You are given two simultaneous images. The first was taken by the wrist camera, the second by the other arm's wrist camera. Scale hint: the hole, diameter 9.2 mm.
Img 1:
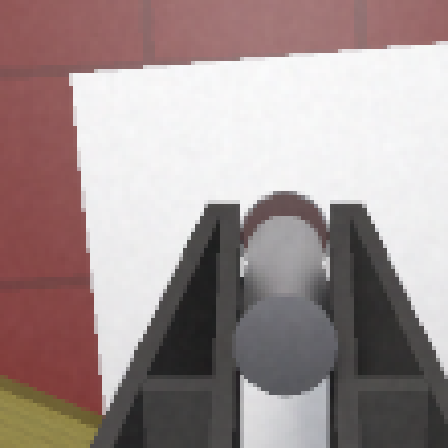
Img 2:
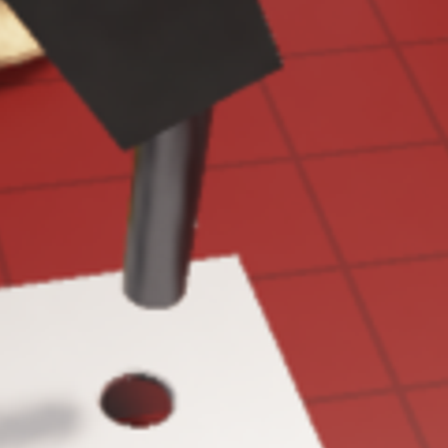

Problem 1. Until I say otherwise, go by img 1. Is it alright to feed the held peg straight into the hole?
Yes. It's lined up and straight, so guide it straight in.
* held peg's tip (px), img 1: (284, 251)
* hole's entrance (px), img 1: (284, 236)
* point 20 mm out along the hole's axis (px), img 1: (284, 259)
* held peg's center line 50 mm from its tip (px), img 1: (285, 331)
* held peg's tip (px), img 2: (154, 286)
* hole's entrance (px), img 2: (136, 398)
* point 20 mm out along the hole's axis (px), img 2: (152, 269)
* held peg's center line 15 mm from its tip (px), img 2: (168, 175)
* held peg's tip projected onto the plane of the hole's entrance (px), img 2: (140, 398)
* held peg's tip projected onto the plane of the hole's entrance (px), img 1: (284, 232)
